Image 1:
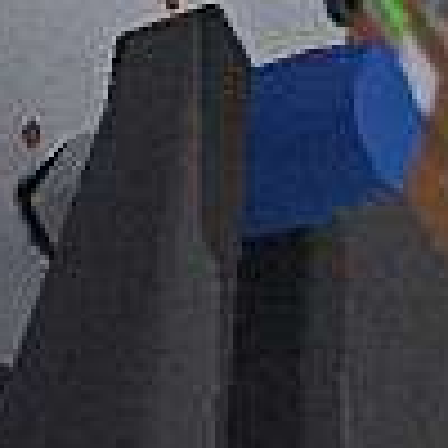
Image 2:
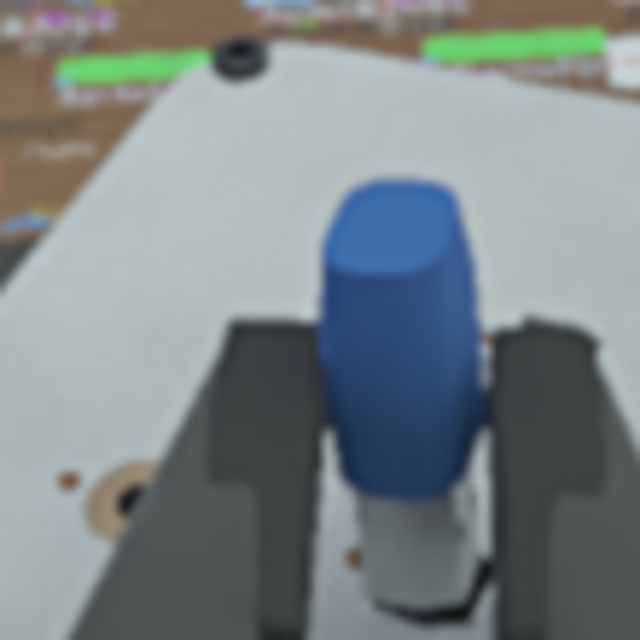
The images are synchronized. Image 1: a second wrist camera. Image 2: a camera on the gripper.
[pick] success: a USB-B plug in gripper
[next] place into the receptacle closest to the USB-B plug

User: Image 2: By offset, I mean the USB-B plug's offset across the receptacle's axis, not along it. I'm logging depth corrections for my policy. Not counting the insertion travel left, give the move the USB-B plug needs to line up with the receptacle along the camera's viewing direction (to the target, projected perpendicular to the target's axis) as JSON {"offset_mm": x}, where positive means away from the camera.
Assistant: {"offset_mm": 0.8}
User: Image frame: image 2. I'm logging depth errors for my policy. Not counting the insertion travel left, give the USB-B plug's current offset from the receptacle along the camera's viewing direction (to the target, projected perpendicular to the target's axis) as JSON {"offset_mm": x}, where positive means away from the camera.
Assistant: {"offset_mm": -0.8}
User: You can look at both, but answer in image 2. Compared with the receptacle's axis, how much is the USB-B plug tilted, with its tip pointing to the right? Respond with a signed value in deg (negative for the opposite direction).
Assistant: 1
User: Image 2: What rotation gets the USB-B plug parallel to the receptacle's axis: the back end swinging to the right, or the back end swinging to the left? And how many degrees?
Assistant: 1° right
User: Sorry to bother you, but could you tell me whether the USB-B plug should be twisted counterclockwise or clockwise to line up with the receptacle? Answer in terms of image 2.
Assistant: Clockwise
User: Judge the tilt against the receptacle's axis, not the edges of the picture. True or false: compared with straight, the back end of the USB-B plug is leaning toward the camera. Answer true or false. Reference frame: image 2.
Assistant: false
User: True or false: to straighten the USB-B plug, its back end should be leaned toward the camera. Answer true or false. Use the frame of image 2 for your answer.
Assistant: true
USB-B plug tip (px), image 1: (67, 206)
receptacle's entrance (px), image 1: (57, 208)
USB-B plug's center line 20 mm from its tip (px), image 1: (268, 146)
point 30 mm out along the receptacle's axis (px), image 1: (358, 143)
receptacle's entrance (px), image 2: (438, 580)
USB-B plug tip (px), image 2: (426, 571)
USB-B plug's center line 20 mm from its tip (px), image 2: (404, 354)
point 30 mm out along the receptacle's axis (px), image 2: (413, 269)
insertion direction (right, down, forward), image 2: [0.06, 0.88, 0.47]
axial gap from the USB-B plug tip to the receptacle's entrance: 2.0 mm
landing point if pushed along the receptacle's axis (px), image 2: (427, 590)
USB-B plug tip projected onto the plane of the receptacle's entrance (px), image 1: (48, 210)
